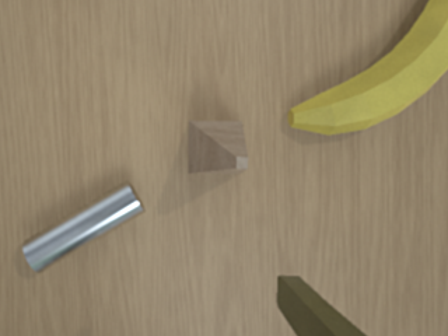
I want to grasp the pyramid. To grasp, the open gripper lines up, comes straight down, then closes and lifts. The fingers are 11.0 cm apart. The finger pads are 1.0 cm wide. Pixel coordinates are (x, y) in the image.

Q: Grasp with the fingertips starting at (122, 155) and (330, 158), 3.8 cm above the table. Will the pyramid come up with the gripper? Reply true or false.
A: true
